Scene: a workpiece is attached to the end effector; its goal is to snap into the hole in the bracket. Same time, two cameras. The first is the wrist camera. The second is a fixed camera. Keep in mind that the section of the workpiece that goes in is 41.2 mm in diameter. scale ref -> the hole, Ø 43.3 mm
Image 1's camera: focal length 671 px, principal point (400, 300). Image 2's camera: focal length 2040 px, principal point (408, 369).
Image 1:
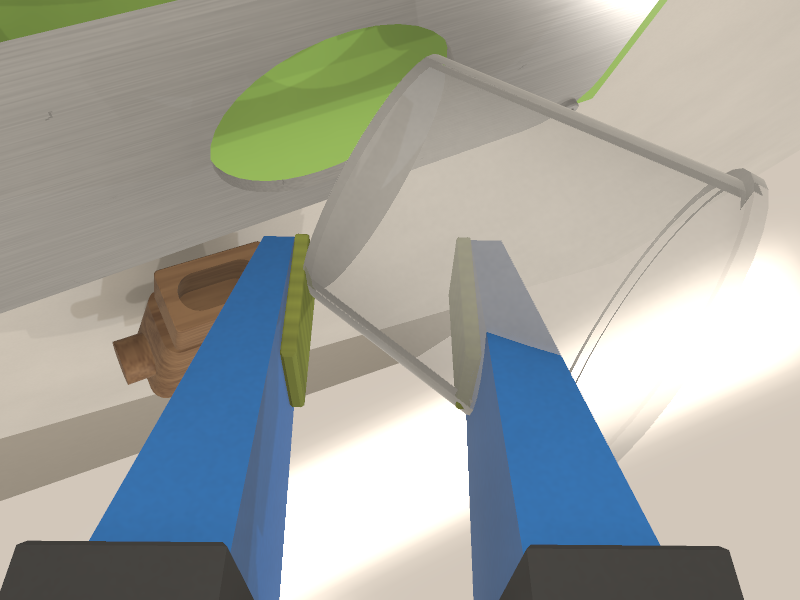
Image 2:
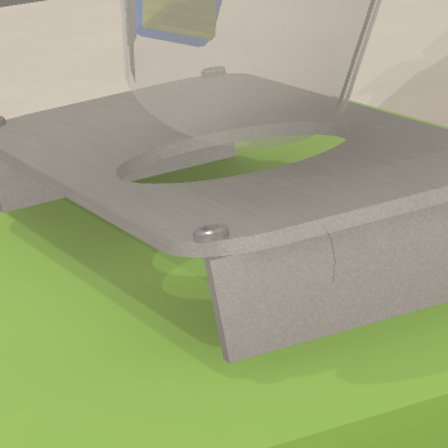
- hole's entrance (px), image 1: (336, 119)
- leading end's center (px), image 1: (375, 178)
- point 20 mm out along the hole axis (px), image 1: (388, 223)
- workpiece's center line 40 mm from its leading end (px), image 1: (600, 310)
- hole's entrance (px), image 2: (233, 151)
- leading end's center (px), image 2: (238, 72)
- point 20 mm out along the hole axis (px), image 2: (212, 42)
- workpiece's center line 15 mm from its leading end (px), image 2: (247, 5)
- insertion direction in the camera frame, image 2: [0.16, 0.94, 0.31]
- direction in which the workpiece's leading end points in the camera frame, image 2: [-0.16, 0.68, 0.71]
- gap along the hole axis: 13.8 mm
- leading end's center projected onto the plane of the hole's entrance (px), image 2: (252, 146)
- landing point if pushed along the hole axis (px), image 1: (339, 106)

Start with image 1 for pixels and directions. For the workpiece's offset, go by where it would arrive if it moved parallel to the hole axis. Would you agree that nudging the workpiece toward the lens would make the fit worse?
Yes

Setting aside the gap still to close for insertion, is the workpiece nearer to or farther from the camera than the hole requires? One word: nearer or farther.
nearer

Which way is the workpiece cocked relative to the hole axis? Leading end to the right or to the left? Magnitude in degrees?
left, 33°

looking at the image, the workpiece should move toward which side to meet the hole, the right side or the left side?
the left side

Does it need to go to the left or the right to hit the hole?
left

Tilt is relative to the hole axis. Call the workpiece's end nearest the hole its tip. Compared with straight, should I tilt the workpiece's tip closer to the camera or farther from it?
Farther from the camera.

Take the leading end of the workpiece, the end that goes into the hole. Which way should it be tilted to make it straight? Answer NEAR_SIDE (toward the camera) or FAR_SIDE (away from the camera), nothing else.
FAR_SIDE
